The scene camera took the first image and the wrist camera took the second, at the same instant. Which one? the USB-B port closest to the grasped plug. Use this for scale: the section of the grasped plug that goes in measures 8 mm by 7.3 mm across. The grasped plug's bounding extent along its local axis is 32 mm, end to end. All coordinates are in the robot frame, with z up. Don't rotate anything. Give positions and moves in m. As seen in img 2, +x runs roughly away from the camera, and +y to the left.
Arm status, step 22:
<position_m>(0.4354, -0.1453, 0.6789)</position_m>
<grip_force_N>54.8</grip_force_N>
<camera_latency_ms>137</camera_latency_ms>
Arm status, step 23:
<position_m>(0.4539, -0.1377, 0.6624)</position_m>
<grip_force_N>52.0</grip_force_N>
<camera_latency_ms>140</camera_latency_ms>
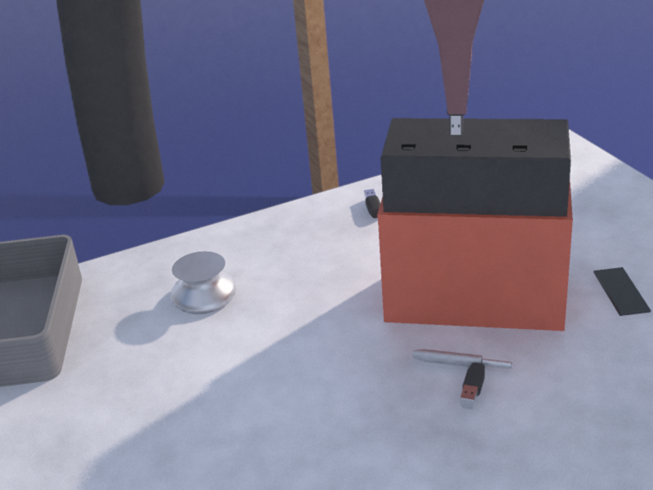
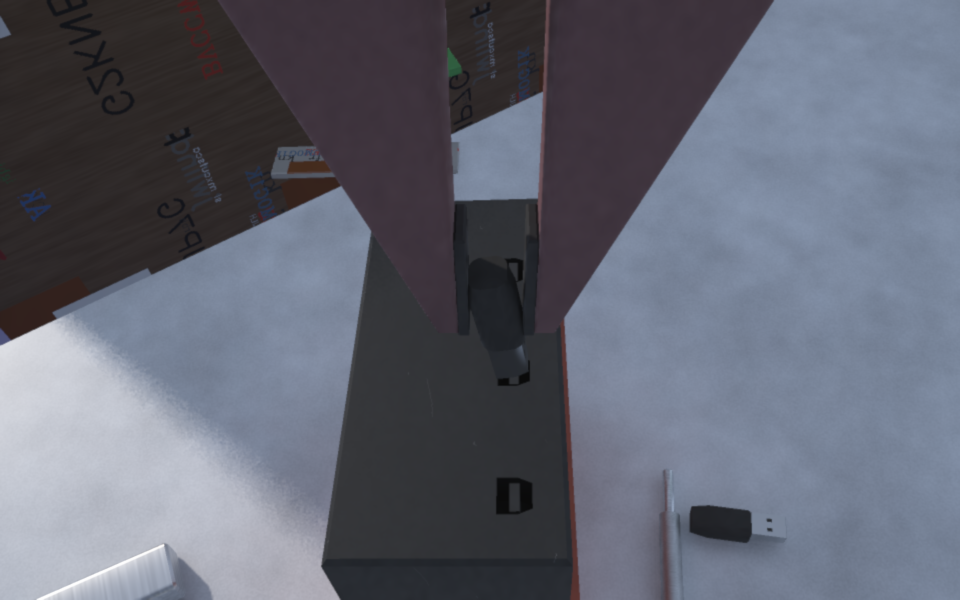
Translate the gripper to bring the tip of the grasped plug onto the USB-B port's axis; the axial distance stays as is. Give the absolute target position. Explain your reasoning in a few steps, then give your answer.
Now at (0.4539, -0.1377, 0.6624)
Move by (0.0042, -0.0001, 0.0000)
x: 0.4539 + 0.0042 = 0.4581
y: -0.1377 - 0.0001 = -0.1378
z: 0.6624 + 0.0000 = 0.6624
Final answer: (0.4581, -0.1378, 0.6624)

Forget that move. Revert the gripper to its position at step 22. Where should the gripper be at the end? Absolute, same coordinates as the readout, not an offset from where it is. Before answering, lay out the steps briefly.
Now at (0.4539, -0.1377, 0.6624)
Move by (-0.0185, -0.0076, 0.0165)
x: 0.4539 - 0.0185 = 0.4354
y: -0.1377 - 0.0076 = -0.1453
z: 0.6624 + 0.0165 = 0.6789
Final answer: (0.4354, -0.1453, 0.6789)
